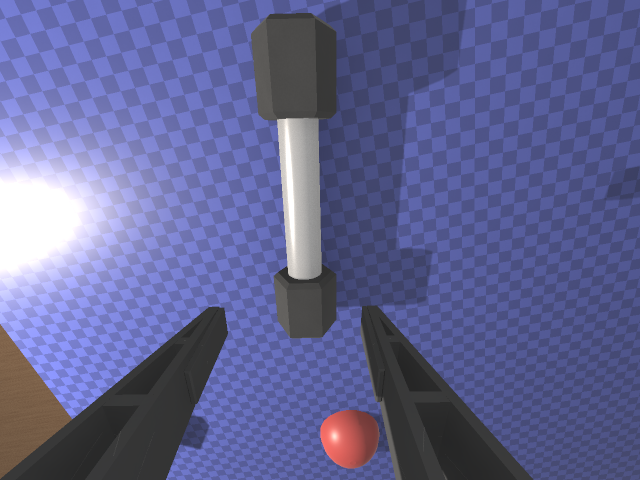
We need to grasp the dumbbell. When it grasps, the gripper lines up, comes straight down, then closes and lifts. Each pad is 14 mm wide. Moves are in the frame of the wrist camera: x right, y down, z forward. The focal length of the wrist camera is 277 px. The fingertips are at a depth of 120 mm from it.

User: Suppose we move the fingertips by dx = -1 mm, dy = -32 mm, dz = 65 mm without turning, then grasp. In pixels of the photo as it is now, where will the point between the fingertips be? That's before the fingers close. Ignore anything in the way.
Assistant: (301, 244)

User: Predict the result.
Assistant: It slips out of the fingers as they lift.

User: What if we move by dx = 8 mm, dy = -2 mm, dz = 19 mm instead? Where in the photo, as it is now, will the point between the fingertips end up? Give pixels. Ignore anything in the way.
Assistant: (313, 305)

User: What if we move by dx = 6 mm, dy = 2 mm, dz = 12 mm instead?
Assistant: (309, 317)

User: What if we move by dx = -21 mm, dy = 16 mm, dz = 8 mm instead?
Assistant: (250, 350)

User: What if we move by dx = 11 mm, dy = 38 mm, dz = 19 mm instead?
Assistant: (319, 383)

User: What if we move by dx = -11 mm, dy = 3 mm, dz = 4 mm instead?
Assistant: (271, 324)

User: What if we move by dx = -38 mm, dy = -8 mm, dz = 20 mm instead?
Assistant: (222, 292)

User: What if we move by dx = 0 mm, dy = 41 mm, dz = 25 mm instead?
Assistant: (298, 383)

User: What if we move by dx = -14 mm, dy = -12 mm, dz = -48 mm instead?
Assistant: (221, 325)
